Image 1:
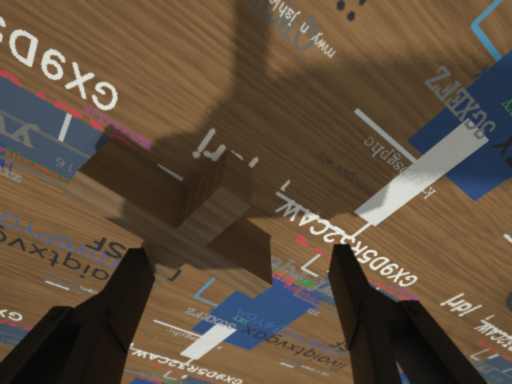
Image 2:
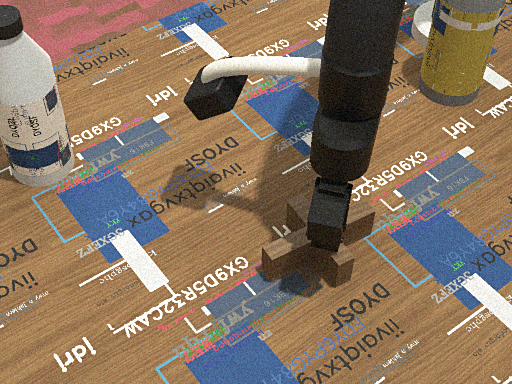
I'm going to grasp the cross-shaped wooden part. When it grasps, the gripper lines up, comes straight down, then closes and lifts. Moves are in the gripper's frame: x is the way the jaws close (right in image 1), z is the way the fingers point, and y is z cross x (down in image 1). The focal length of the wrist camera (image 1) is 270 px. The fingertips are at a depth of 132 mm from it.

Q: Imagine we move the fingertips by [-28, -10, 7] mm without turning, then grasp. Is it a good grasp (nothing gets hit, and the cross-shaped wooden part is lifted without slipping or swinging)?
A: Yes

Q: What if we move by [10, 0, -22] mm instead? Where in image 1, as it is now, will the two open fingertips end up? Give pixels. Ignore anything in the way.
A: [156, 305] and [366, 301]

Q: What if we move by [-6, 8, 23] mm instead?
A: [157, 242] and [309, 239]
